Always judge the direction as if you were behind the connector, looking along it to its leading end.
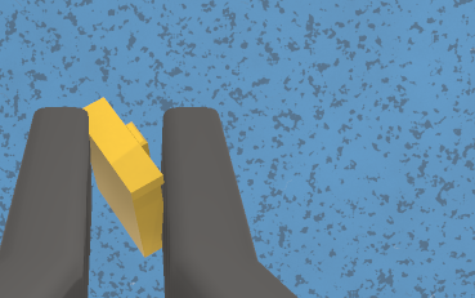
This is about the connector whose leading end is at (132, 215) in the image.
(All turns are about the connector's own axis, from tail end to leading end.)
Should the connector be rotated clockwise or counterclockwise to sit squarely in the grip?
clockwise
